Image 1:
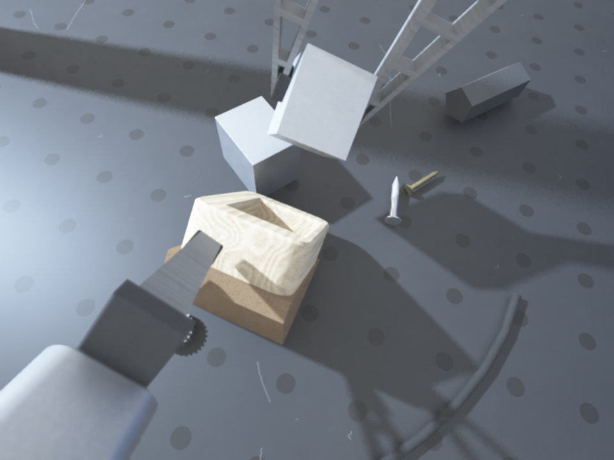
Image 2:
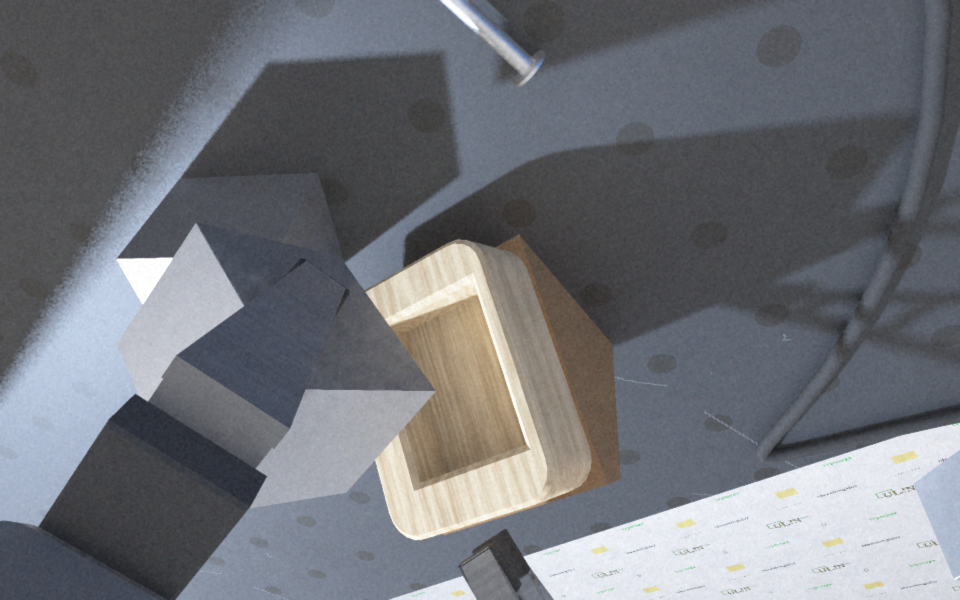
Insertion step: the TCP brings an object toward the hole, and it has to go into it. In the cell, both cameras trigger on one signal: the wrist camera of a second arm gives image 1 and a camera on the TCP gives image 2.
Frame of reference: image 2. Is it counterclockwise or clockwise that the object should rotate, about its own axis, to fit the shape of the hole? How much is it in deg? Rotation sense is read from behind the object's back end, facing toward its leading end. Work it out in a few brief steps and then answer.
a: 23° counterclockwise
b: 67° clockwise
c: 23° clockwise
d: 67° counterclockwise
Across its leading end, its midline runs from (304, 419) to (385, 319)
Matched to the hole, that would run from (295, 394) to (396, 344)
So it's rolled about 23° counterclockwise
Answer: c
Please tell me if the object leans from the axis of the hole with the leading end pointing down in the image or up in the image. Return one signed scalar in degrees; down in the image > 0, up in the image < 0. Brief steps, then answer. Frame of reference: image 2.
Leading end at (343, 370)
10 mm back along its center line: (317, 369)
If it were straight, that would be at (317, 371)
The difference has a component of 1.6 px up in the image
At about 3.73 px/mm, that's 1.6 / 3.73 = 0.4 mm
Its back end leans asin(0.4 / 10) = 2° that way, so its leading end points down in the image
Answer: 2
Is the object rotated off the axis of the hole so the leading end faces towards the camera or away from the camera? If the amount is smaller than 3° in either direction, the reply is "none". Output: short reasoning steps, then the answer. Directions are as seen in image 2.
Leading end at (343, 370)
10 mm back along its center line: (317, 369)
If it were straight, that would be at (317, 371)
The difference has a component of 0.4 px away from the camera
At about 2.68 px/mm, that's 0.4 / 2.68 = 0.1 mm
Its back end leans asin(0.1 / 10) = 1° that way, so its leading end points towards the camera
Answer: none
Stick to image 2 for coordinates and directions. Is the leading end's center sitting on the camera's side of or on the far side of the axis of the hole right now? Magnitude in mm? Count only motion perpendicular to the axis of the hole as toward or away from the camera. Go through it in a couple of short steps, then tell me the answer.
Image 2: leading end at (343, 370), hole at (443, 383)
Image 1: leading end at (302, 146), hole at (279, 214)
Let g be the gap along the axis, d the offset away from image 2's camera, and s the offset downward in image 2
s ≈ -4.8 mm
In image 2 it looks 27.8 mm out along the axis: 0.58 g + 0.82 d + 0.01 s = 27.8
In image 1 it looks 43.8 mm out along the axis: 0.98 g + 0.1 d - 0.17 s = 43.8
Solving: g = 43.5 mm, d = 3.2 mm
Answer: Far side, 3.2 mm
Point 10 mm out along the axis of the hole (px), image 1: (284, 199)
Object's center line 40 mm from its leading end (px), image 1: (326, 81)
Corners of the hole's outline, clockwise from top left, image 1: (230, 205), (261, 198), (319, 221), (302, 235)
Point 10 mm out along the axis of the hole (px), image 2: (425, 384)
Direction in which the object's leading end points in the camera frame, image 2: [0.55, 0.12, 0.83]
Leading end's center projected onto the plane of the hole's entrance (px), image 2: (434, 369)
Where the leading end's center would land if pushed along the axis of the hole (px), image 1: (279, 212)
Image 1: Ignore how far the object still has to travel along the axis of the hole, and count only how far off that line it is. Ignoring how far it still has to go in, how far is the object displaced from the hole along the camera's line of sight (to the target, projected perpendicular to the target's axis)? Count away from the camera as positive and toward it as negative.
+5.8 mm
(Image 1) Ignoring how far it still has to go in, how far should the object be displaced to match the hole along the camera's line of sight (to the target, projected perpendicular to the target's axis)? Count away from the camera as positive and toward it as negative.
-5.8 mm
